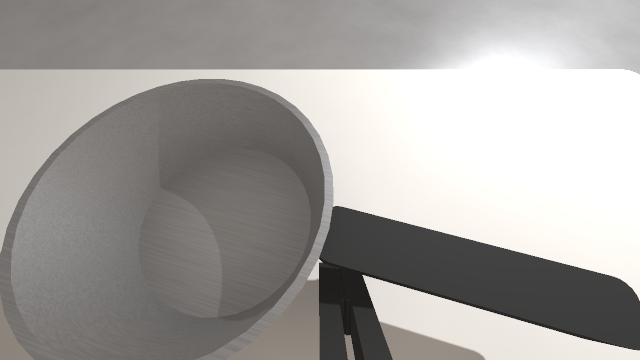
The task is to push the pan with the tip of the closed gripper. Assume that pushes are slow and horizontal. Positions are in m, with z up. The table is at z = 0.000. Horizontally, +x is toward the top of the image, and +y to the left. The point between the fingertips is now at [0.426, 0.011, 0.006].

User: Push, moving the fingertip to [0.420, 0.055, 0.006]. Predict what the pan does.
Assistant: It slides, and turns clockwise by about 25° (seen from above).
